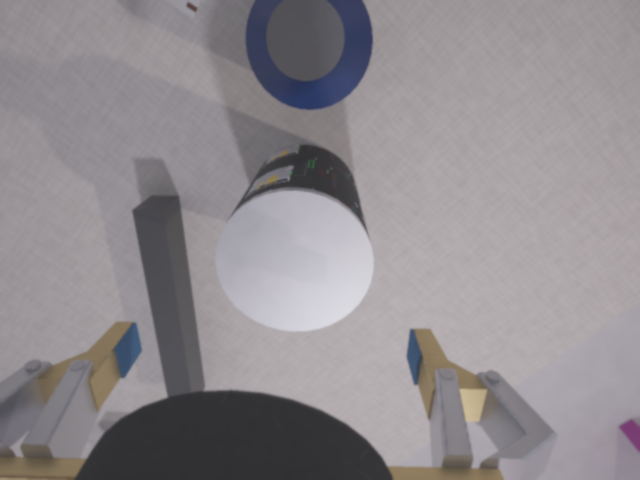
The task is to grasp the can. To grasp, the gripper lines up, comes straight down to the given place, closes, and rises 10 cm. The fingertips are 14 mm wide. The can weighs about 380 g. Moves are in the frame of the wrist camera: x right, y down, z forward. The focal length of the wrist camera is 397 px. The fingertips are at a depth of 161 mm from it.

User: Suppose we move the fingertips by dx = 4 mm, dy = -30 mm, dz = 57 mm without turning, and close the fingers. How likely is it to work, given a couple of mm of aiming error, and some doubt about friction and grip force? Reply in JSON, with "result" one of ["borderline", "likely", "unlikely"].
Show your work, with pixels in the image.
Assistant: Open fingertips: [194, 256] and [392, 260]
Their height above the table: 79 mm
Way in: clear.
The fingers overlap it by 31 mm from their tips.
Width at the pads: 73 mm
Once gripped, the pads press on it about 5° from head-on.
Weight: about 380 g
Center of mass: [301, 223], 11 mm horizontally from the middle of where it's gripped
The pads can hold that.
Answer: {"result": "likely"}
